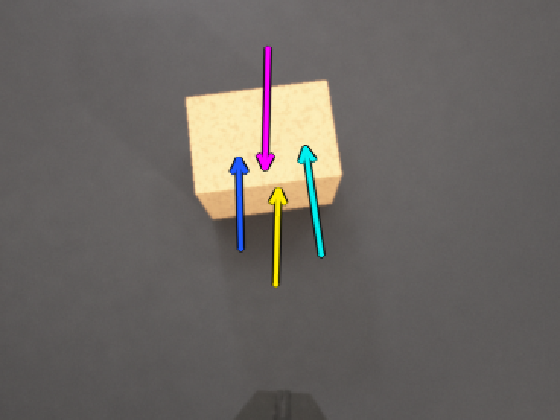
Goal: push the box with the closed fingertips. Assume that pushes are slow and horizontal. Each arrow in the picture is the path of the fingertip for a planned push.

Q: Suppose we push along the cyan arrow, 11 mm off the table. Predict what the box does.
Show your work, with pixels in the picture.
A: The push goes from (321, 254) to (305, 148).
In the picture, it goes mostly up.
The center of mass is at (265, 155). Projected to the push's height, it's at (266, 165).
The push's line passes right of the center of mass.
Pushing up, right of the center of mass, turns it counterclockwise.
Answer: It slides, and turns counterclockwise by about 45° (seen from above).
